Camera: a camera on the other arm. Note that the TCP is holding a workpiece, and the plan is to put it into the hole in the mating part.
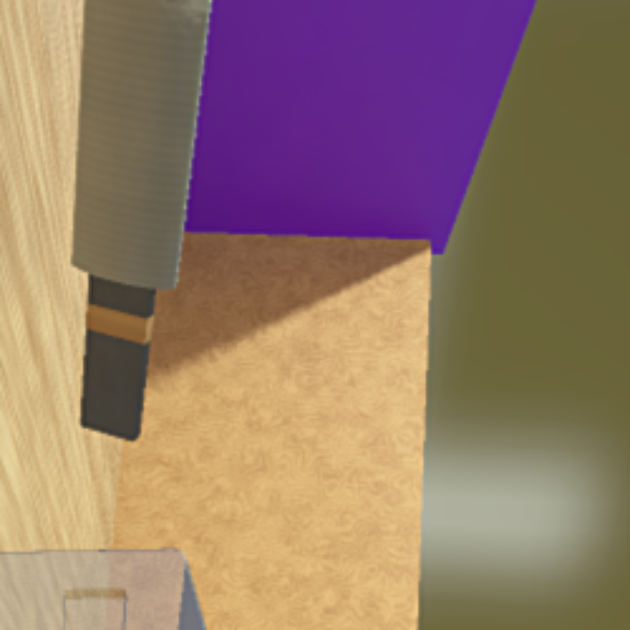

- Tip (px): (109, 432)
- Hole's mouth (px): (95, 593)
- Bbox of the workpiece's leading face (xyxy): [79, 421, 140, 443]
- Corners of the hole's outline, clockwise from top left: (64, 589), (125, 587), (127, 597), (65, 599)
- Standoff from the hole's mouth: 10.2 mm
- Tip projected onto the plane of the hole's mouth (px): (104, 554)
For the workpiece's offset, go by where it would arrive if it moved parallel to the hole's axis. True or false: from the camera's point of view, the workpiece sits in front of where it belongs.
False
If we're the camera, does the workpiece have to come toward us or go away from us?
toward us
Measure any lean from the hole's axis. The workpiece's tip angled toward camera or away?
toward
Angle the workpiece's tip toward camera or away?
away
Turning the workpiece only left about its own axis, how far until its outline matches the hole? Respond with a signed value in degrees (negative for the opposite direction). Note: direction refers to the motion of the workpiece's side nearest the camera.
-31
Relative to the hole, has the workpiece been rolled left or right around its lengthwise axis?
Left
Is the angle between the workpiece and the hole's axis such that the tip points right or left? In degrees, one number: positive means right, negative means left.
-2
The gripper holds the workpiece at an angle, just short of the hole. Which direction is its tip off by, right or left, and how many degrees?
Left, 2 degrees
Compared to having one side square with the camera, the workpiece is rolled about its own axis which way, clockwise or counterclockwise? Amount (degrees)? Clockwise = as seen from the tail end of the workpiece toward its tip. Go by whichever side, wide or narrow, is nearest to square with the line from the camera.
Clockwise, 23°
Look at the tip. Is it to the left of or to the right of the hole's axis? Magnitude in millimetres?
Right, 0.5 mm
